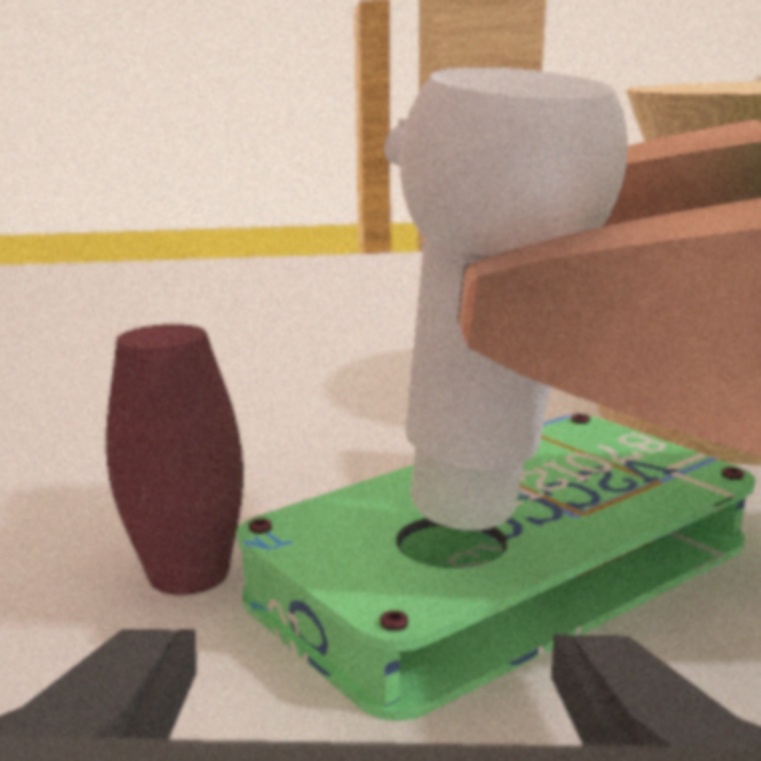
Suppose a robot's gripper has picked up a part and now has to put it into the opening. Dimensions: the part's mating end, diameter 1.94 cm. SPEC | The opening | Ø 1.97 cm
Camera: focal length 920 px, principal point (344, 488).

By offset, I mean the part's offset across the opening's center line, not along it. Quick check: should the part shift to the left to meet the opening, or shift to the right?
It should shift to the left.
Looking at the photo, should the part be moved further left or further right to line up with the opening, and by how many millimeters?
Further left, 1.9 mm
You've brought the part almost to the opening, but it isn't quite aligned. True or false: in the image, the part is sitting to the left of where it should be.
False
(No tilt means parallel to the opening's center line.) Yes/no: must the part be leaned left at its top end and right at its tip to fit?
yes
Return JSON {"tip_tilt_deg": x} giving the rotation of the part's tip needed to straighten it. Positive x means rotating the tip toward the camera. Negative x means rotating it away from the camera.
{"tip_tilt_deg": 6}
